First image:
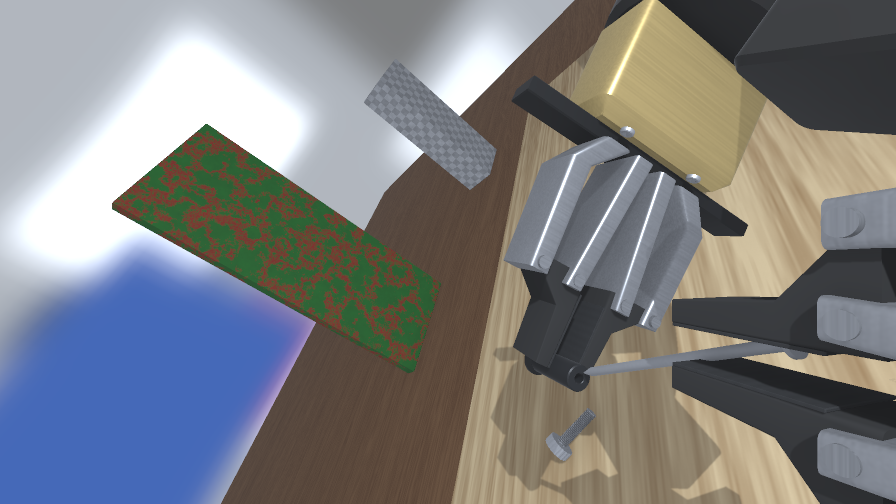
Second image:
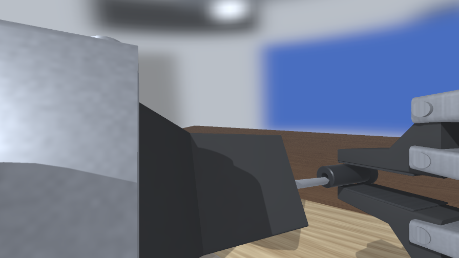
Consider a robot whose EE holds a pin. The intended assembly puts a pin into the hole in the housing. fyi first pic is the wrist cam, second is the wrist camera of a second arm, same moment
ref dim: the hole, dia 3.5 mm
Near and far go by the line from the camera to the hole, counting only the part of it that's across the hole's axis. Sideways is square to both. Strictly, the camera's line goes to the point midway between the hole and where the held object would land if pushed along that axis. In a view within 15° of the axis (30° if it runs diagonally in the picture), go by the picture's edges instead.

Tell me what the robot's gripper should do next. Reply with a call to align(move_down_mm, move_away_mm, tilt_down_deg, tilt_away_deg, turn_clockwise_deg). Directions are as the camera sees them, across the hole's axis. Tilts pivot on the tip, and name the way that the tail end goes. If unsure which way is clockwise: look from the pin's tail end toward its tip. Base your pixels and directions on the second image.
align(-1.5, 2.0, 1, 21, 0)
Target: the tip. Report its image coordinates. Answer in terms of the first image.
[584, 372]
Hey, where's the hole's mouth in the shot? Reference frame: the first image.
[579, 378]
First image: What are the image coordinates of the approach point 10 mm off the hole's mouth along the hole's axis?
[599, 388]
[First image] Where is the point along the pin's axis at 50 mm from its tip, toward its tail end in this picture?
[724, 352]
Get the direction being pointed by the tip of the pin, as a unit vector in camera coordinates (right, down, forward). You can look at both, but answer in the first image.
[-0.32, 0.36, 0.88]
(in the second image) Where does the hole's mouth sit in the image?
[324, 177]
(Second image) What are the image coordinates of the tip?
[328, 180]
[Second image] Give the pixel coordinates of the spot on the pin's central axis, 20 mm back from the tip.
[306, 183]
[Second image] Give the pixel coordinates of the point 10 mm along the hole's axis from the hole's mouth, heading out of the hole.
[306, 179]
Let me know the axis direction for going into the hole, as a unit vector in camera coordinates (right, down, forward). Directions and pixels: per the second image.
[0.92, -0.01, 0.40]
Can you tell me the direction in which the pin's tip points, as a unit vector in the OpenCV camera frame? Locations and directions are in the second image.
[0.73, 0.12, 0.68]
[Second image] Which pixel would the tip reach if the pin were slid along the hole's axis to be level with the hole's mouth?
[329, 180]
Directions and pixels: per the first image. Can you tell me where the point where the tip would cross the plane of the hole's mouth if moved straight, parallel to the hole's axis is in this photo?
[583, 372]
